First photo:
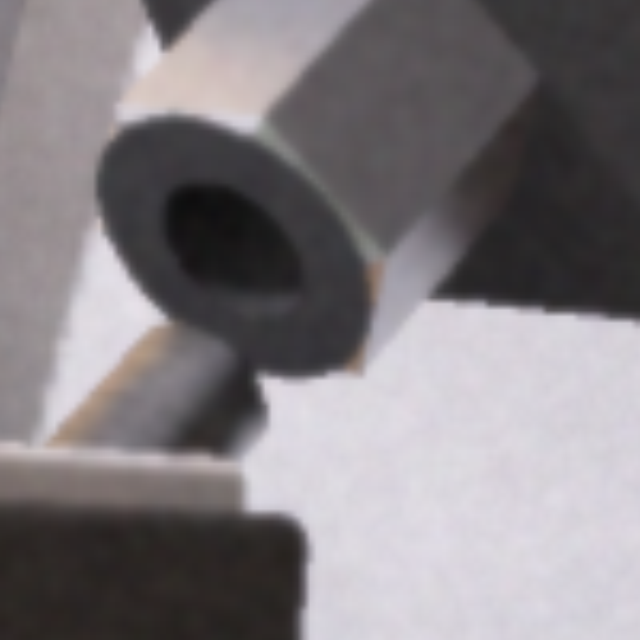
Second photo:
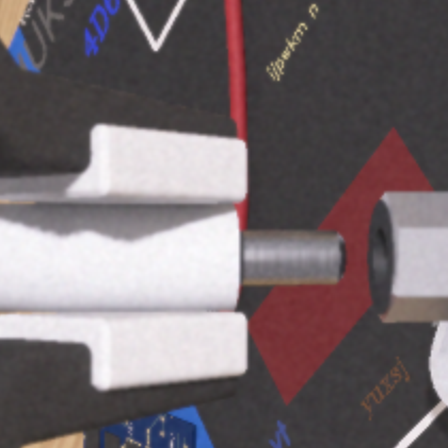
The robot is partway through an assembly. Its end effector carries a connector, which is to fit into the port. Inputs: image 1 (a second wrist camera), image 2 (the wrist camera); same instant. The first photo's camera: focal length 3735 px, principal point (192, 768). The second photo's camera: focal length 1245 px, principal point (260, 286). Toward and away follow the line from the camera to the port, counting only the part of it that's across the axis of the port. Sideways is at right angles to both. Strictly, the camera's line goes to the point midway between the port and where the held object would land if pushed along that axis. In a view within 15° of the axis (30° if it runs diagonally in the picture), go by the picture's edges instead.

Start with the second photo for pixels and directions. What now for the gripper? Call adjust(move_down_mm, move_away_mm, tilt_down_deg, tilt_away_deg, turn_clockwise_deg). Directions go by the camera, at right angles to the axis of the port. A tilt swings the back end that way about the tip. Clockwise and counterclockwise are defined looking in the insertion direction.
adjust(0.0, -2.9, 0, 0, 0)
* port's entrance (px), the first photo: (233, 249)
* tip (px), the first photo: (215, 371)
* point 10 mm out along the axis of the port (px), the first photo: (73, 427)
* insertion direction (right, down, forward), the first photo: [0.54, -0.67, 0.51]
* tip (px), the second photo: (342, 257)
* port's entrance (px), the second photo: (380, 257)
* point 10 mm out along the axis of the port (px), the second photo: (279, 257)
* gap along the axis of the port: 3.2 mm
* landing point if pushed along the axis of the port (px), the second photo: (373, 257)
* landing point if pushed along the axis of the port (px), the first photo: (263, 316)
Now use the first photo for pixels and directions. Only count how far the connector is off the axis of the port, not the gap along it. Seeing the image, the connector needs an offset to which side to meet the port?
The left
